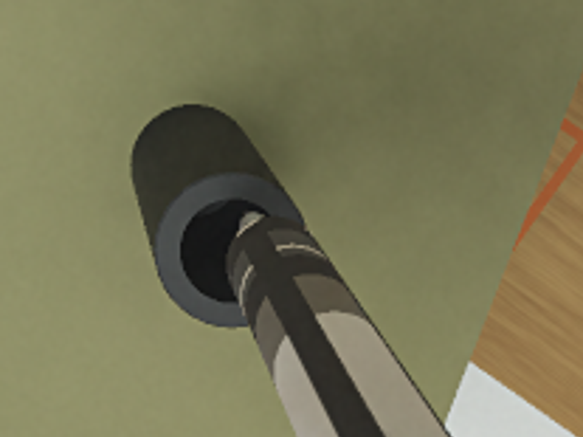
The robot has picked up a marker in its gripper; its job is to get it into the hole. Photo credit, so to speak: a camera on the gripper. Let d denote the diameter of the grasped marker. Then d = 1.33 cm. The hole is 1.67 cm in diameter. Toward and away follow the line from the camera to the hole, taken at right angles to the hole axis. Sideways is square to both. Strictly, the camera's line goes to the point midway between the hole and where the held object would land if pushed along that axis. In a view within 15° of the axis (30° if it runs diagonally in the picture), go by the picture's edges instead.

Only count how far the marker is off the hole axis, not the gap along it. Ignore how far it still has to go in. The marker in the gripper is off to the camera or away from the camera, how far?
To the camera, 4.9 mm.
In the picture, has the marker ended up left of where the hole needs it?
No
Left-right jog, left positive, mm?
4.6 mm
